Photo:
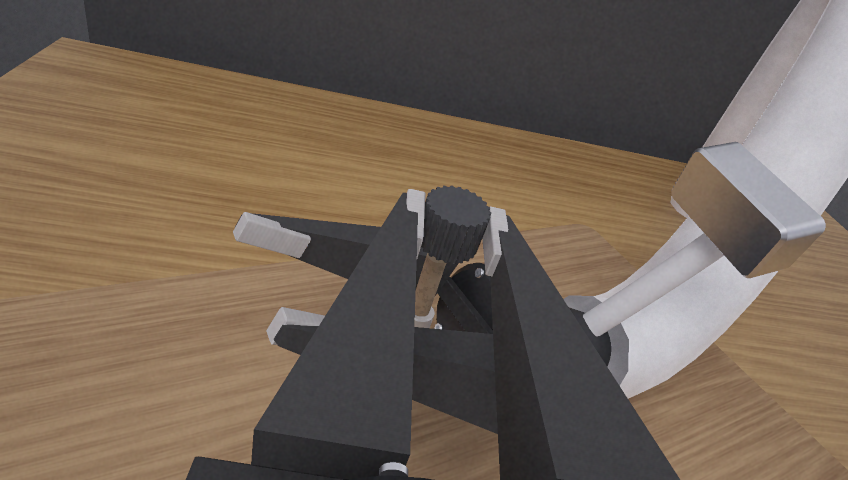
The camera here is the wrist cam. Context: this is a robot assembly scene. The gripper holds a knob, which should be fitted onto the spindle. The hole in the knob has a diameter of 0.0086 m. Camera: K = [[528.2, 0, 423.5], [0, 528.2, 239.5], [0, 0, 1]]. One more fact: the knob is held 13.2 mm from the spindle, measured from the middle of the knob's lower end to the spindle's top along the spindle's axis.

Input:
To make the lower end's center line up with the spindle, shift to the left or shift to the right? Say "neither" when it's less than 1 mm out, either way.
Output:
left

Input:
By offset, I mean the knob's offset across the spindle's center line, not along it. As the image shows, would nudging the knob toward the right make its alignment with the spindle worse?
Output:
Yes

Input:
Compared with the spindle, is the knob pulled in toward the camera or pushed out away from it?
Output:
Pulled in

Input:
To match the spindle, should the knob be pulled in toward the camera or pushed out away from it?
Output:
Pushed out

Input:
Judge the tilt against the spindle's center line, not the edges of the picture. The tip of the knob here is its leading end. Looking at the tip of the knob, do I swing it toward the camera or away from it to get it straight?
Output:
Toward

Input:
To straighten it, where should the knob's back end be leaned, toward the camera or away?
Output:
It should be leaned away from the camera.
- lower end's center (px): (446, 241)
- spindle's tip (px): (437, 256)
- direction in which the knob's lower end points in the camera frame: [-0.23, 0.75, 0.62]
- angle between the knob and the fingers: 87°
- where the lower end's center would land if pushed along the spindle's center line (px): (437, 268)
